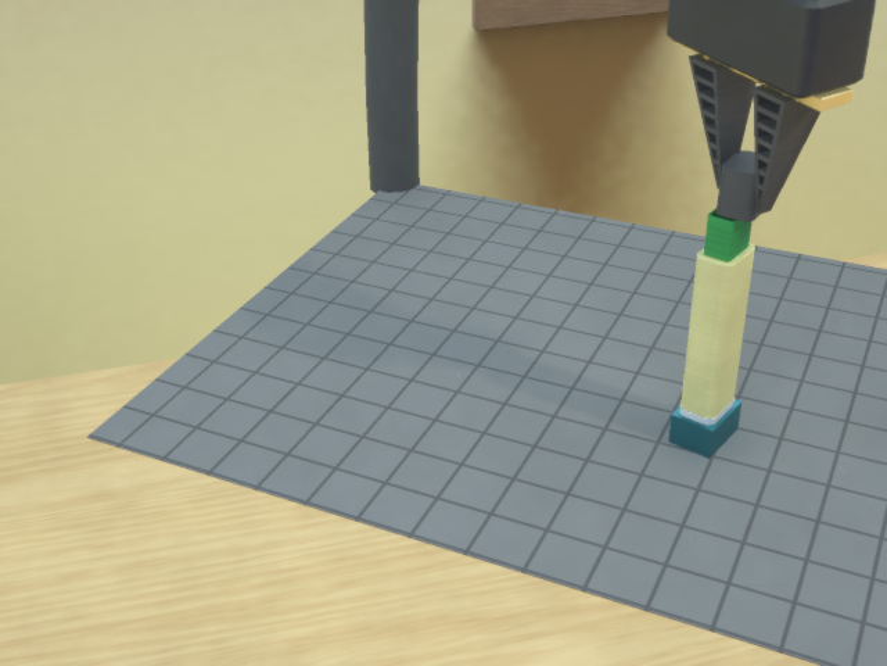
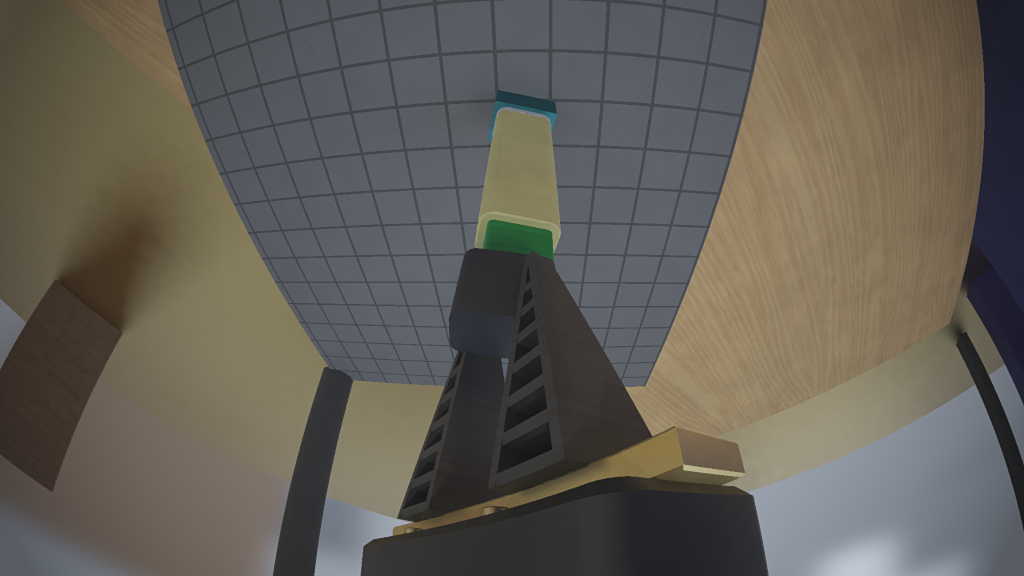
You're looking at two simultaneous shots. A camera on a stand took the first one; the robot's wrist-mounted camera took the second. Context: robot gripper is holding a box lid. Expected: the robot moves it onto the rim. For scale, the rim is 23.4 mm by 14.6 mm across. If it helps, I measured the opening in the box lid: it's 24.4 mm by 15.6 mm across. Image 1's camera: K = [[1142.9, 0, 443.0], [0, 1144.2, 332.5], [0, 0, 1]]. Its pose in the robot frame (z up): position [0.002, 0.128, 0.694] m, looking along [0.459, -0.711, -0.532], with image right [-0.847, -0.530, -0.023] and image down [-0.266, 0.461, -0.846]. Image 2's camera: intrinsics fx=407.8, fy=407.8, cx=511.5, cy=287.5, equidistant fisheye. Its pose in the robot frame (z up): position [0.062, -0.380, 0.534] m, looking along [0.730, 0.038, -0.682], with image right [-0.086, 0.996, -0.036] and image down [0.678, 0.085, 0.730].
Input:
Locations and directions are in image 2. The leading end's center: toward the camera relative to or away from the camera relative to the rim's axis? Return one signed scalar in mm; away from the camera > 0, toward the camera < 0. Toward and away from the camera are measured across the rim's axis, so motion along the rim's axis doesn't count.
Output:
-4.8
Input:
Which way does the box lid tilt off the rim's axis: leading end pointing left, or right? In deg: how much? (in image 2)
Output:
right, 3°
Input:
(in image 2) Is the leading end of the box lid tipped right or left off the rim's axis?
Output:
right
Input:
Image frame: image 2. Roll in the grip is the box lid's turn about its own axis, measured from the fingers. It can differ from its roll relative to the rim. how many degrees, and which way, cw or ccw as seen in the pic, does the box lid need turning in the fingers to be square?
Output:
29° cw
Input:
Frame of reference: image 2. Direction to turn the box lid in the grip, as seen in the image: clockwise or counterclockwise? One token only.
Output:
clockwise
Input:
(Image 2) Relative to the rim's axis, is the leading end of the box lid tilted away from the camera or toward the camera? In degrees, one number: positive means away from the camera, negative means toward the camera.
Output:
1
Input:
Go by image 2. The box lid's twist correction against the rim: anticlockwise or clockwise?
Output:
The twist correction is clockwise.
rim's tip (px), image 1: [731, 210]
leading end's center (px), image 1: [742, 209]
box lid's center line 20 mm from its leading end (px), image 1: [748, 171]
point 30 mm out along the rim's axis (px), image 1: [738, 153]
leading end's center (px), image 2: [508, 274]
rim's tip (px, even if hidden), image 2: [515, 283]
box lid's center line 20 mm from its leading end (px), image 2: [501, 324]
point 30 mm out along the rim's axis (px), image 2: [511, 362]
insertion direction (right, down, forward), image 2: [0.04, -0.73, 0.68]
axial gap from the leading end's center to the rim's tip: 0.8 mm
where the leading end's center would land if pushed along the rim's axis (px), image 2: [508, 272]
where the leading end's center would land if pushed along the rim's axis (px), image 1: [742, 210]
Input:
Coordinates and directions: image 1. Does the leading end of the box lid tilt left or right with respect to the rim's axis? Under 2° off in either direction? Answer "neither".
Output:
neither
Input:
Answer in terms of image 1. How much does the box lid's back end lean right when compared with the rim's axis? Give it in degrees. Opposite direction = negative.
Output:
1
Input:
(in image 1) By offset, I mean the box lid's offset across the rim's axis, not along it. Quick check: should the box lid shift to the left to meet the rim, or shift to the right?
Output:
It should shift to the left.
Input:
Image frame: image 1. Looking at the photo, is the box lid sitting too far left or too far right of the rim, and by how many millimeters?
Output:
Too far right, 5.3 mm
